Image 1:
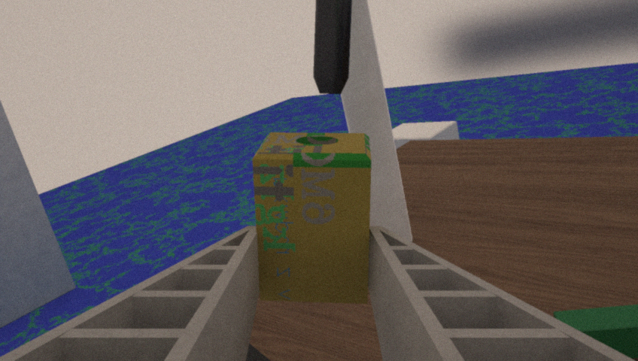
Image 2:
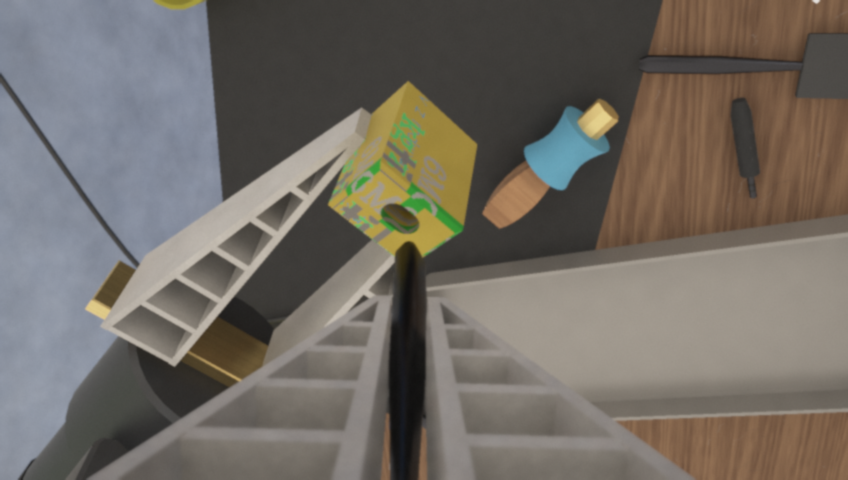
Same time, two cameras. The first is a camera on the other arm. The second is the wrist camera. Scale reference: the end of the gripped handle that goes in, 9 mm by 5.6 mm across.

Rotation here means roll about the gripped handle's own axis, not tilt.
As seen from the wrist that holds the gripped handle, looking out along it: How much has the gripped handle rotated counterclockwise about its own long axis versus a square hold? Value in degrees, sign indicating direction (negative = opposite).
26.1
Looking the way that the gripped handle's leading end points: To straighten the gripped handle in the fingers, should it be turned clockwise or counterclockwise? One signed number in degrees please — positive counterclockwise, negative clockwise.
-26.1
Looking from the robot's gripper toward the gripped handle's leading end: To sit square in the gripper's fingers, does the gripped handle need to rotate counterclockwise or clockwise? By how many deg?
26.1 degrees clockwise
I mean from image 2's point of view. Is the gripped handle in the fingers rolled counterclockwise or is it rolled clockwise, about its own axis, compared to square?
counterclockwise
